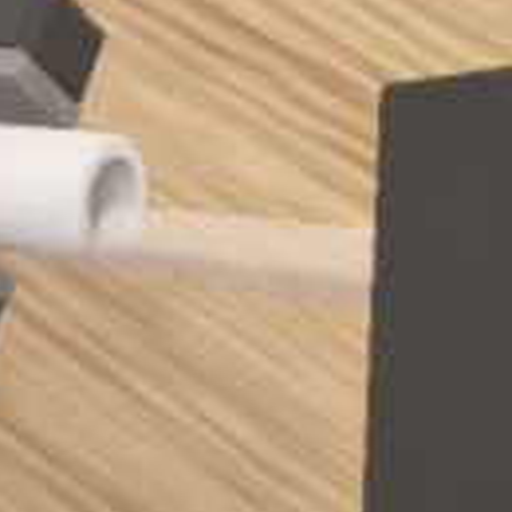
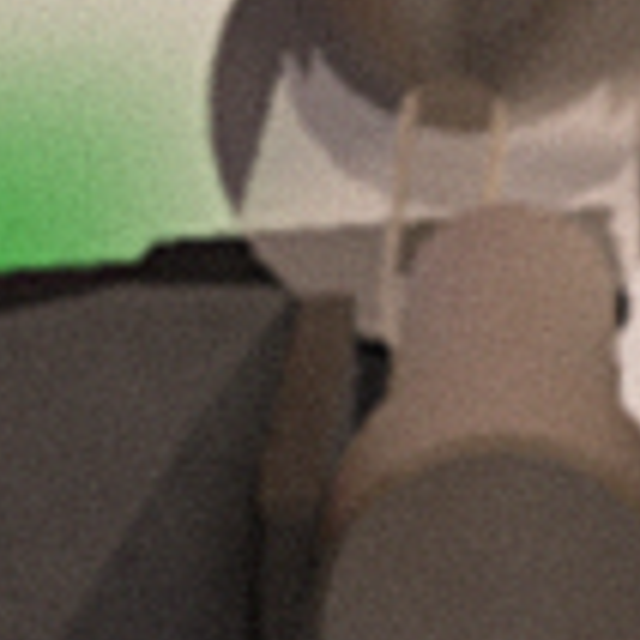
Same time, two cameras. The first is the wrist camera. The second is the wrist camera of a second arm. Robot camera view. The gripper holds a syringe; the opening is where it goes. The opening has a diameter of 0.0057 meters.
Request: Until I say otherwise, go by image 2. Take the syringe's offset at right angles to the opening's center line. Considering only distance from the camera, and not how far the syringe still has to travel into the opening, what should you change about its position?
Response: Move it closer to the camera
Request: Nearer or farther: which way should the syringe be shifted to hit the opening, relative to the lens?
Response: Nearer
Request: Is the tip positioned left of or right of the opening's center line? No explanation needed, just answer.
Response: left
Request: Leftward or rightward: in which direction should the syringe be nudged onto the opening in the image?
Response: Rightward
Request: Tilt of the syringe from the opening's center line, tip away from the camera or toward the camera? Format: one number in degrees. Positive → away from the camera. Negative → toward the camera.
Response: 4.7
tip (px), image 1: (112, 237)
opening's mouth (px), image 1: (114, 198)
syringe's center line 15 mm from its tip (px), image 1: (321, 264)
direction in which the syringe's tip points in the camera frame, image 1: [-0.93, -0.08, 0.35]
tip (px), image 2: (431, 315)
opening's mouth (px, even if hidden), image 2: (508, 307)
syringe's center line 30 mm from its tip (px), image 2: (460, 66)
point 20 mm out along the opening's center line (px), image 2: (511, 164)
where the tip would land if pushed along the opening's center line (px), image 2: (430, 328)
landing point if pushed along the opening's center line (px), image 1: (92, 235)
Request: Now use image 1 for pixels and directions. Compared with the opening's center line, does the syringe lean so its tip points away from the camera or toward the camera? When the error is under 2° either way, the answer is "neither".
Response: toward
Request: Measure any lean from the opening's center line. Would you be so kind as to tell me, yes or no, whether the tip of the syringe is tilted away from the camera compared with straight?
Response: No
